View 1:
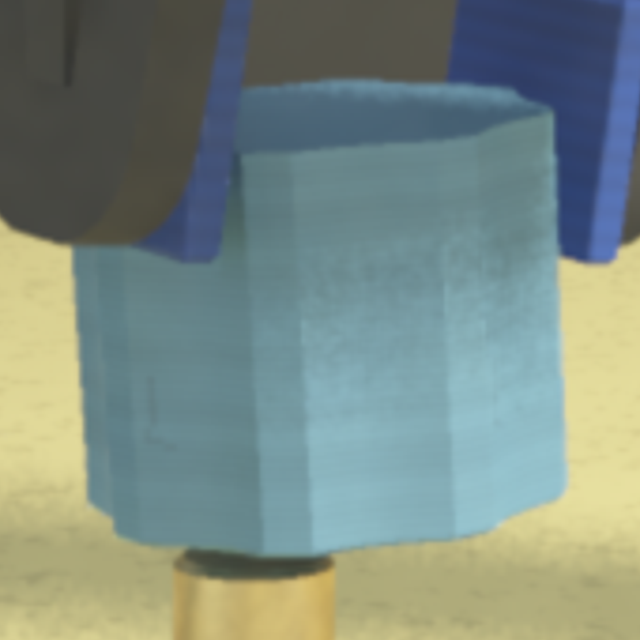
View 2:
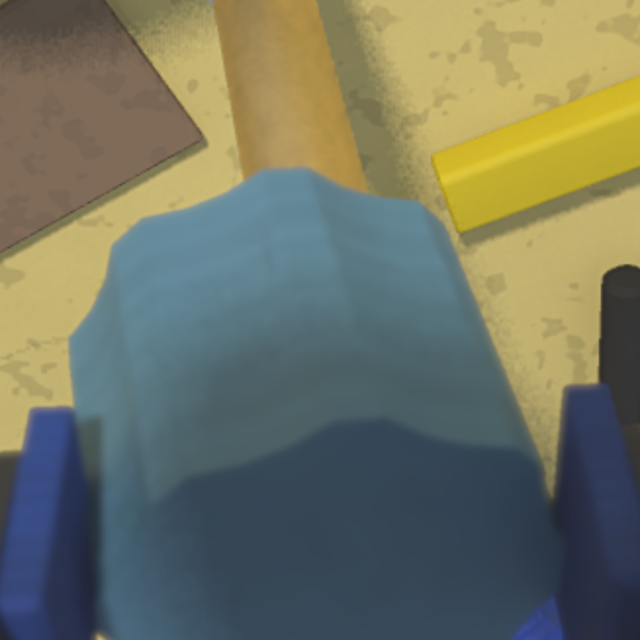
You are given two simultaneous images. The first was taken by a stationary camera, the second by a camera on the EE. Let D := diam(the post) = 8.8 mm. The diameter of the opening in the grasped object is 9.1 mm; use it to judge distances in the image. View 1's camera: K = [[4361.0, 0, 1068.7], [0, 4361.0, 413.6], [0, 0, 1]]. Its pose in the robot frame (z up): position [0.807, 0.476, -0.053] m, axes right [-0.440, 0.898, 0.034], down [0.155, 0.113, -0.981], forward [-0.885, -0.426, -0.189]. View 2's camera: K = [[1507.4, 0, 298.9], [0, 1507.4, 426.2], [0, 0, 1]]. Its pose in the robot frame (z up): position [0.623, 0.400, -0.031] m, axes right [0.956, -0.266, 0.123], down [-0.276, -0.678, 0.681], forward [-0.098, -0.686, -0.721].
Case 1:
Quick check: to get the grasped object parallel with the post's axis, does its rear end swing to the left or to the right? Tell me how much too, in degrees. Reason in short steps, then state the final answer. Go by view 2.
Leading end at [274, 336]
20 mm back along its center line: [334, 574]
If it were straight, that would be at [315, 572]
The difference has a component of 18.7 px to the right
At about 18.43 px/mm, that's 18.7 / 18.43 = 1.0 mm
Its rear end leans asin(1.0 / 20) = 3° that way, so its leading end points to the left
Answer: left, 3 degrees

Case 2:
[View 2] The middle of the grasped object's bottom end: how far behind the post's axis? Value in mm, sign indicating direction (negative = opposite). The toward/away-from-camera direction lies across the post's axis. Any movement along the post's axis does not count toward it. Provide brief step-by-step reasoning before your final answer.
View 2: leading end at [274, 336], post at [334, 319]
View 1: leading end at [329, 500], post at [254, 554]
Let g be the gap along the axis, d the offset away from view 2's camera, and s the offset to the right in view 2
s ≈ -4.0 mm
In view 2 it looks 0.2 mm out along the axis: 0.64 g + 0.76 d + 0.02 s = 0.2
In view 1 it looks 2.9 mm out along the axis: 0.97 g + 0.15 d - 0.16 s = 2.9
Solving: g = 2.6 mm, d = -1.8 mm
Answer: -1.8

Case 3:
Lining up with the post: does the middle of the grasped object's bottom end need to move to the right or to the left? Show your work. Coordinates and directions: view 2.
Leading end at [274, 336], post at [334, 319]
Gap along the axis ≈ 2.6 mm
Pushed straight on, it lands at [269, 310]
Its miss has a component of 61.7 px to the left
Scale that way ≈ 15.31 px/mm
Offset = 61.7 / 15.31 = 4.0 mm
Answer: right

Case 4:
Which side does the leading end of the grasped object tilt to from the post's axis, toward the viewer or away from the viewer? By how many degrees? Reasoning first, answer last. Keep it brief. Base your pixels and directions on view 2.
If it were straight, the grasped object would be seen about 40° from end-on
It's seen about 42° from end-on
Its rear end leans 42 - 40 = 2° away from the viewer, so its leading end points toward the viewer
Answer: toward, 2 degrees
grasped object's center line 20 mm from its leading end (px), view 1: [309, 139]
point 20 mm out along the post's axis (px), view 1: [253, 190]
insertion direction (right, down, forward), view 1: [-0.03, 0.98, 0.19]
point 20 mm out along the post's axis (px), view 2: [384, 543]
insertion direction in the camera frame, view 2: [-0.12, -0.68, 0.72]
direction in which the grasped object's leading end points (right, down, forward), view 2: [-0.18, -0.69, 0.70]
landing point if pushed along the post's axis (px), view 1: [329, 546]
